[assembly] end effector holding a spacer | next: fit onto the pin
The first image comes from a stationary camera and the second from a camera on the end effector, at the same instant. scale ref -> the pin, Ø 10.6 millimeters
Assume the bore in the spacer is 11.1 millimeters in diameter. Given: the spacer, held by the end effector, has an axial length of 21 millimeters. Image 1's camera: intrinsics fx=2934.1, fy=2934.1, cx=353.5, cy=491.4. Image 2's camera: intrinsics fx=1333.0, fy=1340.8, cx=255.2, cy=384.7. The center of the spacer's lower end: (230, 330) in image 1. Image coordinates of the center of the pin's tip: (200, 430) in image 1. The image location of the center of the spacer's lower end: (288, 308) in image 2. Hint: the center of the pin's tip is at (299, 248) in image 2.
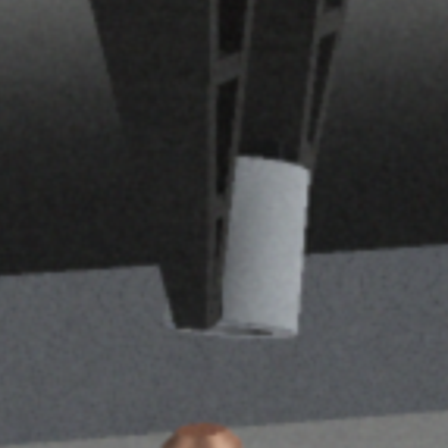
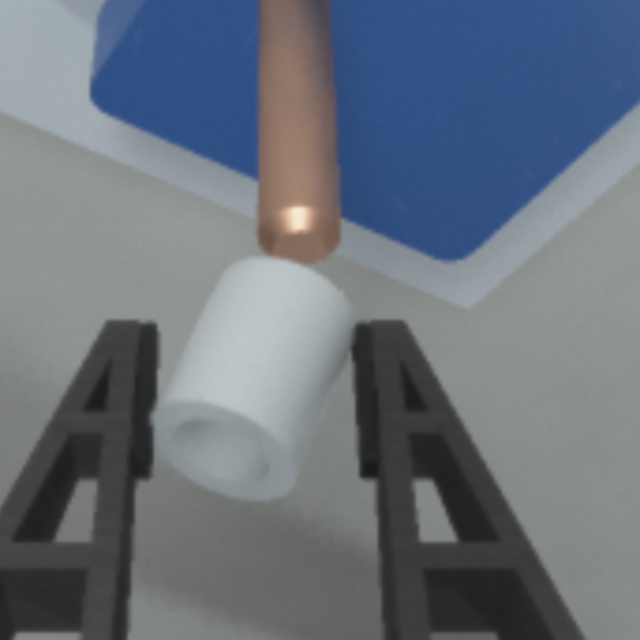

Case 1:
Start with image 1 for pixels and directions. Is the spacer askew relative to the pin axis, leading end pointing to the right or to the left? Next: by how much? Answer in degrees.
Left, 7°
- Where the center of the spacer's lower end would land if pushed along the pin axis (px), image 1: (235, 428)
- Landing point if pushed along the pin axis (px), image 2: (286, 225)

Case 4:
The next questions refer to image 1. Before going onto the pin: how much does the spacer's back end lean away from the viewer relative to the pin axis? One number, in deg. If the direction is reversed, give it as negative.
19
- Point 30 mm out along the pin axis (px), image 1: (188, 205)
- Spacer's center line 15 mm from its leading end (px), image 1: (239, 216)
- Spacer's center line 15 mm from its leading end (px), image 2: (242, 406)
